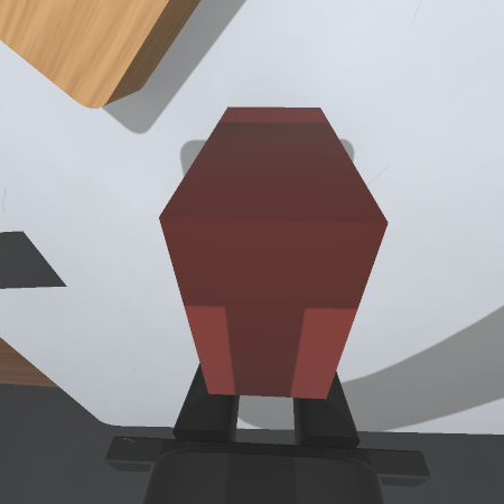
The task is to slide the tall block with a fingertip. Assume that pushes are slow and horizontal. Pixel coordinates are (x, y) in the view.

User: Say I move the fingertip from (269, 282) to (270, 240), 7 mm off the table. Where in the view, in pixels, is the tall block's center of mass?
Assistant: (270, 234)

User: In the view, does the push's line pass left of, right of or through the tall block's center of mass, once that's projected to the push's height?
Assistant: Through it

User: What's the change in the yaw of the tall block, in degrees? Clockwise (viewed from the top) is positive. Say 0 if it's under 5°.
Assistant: 0
